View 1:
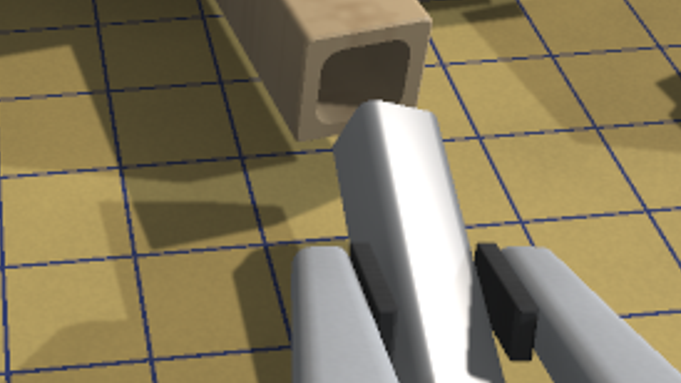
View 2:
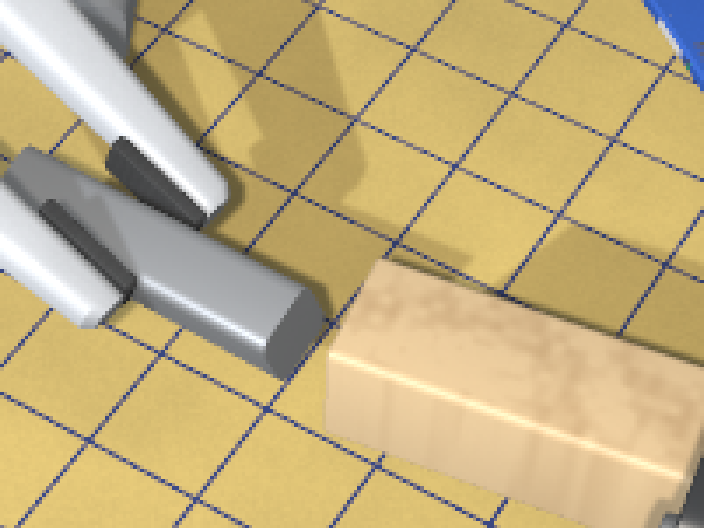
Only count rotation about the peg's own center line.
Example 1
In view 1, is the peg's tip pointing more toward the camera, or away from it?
Away
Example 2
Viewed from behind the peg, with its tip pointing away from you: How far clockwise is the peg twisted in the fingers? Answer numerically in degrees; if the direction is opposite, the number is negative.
18
